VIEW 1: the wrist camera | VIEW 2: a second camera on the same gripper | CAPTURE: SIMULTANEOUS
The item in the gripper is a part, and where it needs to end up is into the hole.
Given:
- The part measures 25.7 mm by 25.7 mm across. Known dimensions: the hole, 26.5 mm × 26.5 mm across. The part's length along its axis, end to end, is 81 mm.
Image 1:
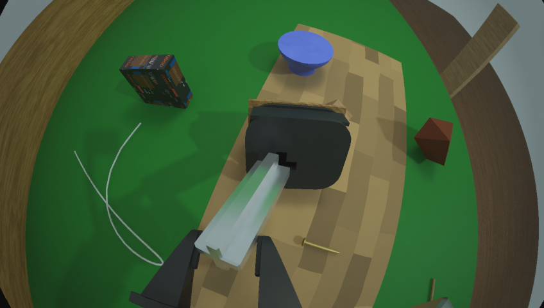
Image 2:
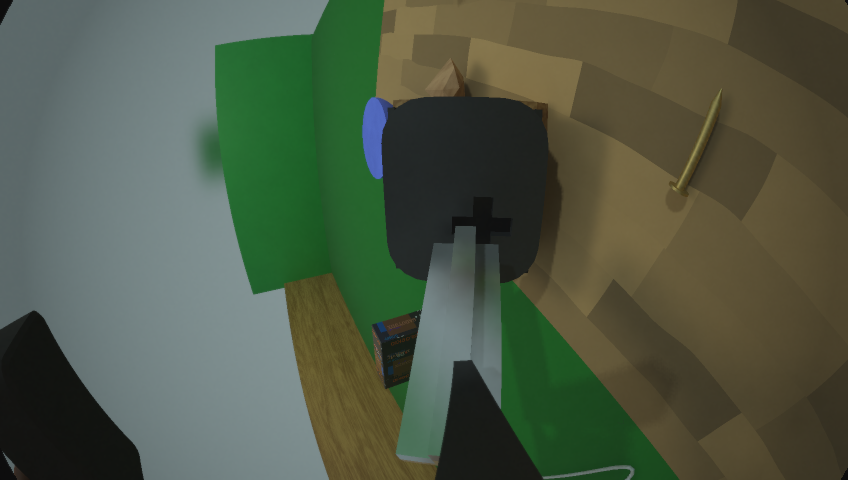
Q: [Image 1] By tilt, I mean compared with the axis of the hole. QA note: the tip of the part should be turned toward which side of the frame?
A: Left
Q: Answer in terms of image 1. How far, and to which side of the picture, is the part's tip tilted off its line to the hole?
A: 19° to the right
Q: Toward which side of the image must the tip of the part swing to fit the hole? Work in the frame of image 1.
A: Left
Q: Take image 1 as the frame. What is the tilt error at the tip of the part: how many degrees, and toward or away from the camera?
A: 3° away from the camera
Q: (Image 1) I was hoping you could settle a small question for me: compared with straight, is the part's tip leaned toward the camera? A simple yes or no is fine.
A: No
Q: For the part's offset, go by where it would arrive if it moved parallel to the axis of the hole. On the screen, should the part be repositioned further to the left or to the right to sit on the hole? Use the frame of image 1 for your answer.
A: It should be repositioned further to the right.
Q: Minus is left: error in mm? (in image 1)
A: -5 mm
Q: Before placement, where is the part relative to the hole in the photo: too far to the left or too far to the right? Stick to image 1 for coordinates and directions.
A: It's too far to the left.
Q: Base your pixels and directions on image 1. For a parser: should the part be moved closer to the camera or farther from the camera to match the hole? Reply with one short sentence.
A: It should be moved farther from the camera.
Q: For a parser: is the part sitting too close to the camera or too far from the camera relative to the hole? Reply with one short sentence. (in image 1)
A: It is too close to the camera.
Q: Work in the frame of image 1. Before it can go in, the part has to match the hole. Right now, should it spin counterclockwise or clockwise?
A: clockwise
